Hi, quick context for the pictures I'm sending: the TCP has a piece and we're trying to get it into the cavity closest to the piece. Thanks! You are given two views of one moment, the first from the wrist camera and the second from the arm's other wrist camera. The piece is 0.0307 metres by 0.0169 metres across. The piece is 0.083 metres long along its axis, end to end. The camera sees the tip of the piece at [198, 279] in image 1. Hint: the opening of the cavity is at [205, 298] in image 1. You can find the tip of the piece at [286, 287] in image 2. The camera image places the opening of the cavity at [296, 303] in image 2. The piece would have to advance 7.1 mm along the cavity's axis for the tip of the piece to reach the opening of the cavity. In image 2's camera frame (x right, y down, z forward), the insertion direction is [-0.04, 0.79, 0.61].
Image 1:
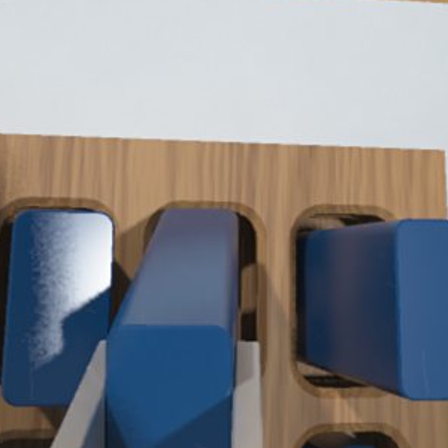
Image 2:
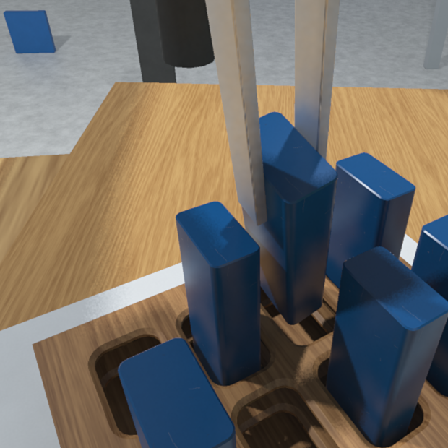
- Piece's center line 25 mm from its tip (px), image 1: [192, 313]
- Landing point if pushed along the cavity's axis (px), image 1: [193, 279]

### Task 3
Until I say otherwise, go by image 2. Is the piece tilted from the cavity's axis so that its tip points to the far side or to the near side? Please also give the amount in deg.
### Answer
18 degrees to the far side

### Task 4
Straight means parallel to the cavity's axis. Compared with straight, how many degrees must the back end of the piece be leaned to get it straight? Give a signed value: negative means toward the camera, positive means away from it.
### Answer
+18°
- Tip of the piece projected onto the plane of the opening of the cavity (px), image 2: [285, 299]
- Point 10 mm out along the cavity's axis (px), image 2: [297, 286]
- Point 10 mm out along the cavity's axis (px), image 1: [213, 299]
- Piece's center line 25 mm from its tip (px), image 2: [285, 258]

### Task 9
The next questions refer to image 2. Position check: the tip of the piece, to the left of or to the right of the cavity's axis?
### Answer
Left

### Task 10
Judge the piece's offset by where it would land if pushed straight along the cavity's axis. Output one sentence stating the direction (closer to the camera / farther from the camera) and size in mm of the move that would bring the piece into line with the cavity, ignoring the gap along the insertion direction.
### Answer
Move it 1.7 mm closer to the camera.

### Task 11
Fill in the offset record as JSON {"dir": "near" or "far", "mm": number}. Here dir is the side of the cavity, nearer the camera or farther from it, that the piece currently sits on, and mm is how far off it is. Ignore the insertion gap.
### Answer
{"dir": "far", "mm": 1.7}

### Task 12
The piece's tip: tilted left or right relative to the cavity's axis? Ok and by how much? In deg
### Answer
1 degree right

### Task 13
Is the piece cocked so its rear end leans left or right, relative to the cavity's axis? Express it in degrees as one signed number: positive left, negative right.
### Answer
+1

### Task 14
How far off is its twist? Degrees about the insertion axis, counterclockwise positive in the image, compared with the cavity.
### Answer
+2

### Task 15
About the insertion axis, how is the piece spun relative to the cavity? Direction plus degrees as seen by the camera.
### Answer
CCW 2°

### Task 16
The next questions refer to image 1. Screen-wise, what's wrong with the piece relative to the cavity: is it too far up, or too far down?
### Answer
It's too far up on the screen.
